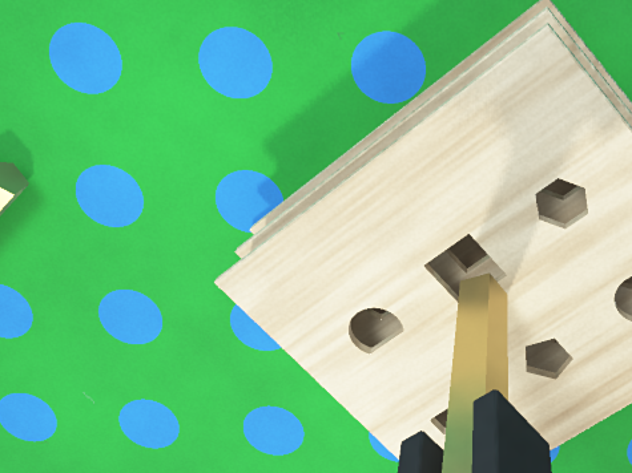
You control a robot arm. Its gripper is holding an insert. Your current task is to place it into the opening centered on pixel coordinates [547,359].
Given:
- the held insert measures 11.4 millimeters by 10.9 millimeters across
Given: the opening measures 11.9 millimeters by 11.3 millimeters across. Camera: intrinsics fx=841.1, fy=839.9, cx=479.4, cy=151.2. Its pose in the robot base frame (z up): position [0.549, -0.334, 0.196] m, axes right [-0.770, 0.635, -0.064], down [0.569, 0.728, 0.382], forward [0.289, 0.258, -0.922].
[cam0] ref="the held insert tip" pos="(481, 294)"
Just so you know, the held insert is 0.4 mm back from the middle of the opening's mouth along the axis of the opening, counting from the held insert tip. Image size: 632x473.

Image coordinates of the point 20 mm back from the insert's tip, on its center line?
(479, 346)

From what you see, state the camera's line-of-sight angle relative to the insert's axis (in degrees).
32

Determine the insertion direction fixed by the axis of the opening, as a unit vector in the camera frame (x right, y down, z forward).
[0.06, -0.38, 0.92]

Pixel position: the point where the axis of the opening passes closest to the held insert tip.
(547, 360)

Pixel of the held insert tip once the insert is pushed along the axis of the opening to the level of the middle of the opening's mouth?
(481, 293)

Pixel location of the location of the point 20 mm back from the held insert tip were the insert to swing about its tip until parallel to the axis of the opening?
(475, 345)

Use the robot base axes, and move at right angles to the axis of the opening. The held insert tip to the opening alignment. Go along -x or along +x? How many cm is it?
0.09 cm -x

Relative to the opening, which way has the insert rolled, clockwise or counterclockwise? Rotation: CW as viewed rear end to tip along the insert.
Clockwise

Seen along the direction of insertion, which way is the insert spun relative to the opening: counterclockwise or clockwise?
It's spun clockwise.

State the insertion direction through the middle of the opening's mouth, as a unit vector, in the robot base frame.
[0.00, 0.00, -1.00]

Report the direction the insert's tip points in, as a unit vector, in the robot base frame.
[0.03, -0.02, -1.00]

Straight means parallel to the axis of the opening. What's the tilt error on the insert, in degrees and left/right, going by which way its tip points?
2° left

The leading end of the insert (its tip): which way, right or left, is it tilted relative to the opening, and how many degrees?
Left, 2°

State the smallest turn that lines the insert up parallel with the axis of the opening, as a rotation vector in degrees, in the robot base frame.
[1, 2, 0]

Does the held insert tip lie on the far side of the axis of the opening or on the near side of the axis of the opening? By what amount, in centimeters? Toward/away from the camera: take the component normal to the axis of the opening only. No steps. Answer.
1.72 cm to the near side

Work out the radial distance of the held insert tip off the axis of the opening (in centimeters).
2.35
